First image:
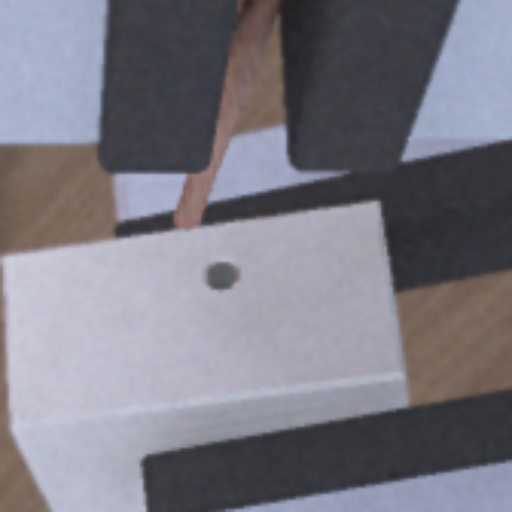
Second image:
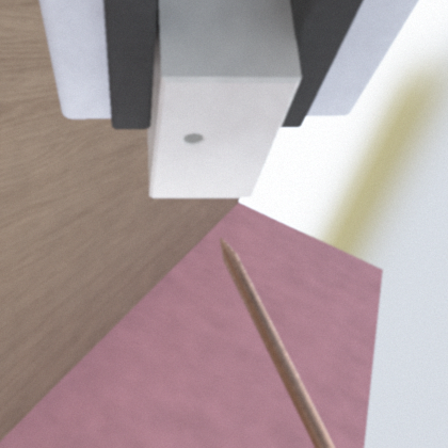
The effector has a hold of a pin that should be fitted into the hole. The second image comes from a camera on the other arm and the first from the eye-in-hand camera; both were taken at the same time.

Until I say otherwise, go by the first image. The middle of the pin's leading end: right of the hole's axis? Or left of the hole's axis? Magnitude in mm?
left, 2.1 mm
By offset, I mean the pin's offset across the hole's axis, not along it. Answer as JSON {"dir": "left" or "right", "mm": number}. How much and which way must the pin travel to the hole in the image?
{"dir": "right", "mm": 2.1}
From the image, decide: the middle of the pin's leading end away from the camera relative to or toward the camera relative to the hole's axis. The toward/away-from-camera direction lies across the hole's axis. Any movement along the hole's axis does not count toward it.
toward
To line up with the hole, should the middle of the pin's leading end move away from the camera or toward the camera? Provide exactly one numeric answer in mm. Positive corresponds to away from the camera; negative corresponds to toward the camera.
+3.0
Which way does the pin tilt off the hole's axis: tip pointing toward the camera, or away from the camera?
away
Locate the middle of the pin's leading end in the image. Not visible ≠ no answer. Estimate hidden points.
[183, 226]
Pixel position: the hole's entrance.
[221, 274]
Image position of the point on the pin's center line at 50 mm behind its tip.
[250, 33]
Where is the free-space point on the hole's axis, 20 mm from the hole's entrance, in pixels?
[194, 156]
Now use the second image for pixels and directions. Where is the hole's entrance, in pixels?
[193, 139]
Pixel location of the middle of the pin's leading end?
[220, 238]
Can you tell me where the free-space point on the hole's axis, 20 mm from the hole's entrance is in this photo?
[200, 270]
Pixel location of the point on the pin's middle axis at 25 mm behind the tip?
[305, 409]
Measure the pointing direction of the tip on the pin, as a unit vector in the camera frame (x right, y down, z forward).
[-0.33, -0.76, 0.55]
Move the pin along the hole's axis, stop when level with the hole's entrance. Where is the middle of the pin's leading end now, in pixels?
[213, 145]
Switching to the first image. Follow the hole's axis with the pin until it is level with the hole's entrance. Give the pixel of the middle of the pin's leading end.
[204, 309]
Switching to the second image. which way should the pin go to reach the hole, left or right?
left
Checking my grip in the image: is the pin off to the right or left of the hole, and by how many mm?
Right, 2.9 mm
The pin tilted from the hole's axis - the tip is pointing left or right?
left
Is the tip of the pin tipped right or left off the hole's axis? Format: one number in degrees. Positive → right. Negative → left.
-20
